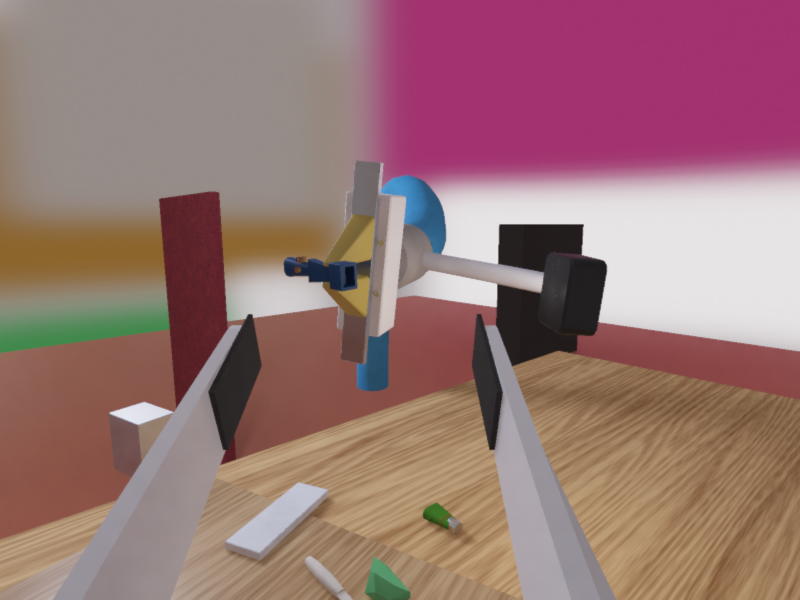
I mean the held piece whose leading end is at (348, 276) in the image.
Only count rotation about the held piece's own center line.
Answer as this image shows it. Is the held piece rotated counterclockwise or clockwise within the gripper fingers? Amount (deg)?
Counterclockwise, 4°
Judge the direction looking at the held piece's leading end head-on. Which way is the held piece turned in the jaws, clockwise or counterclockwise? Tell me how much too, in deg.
Counterclockwise, 4°
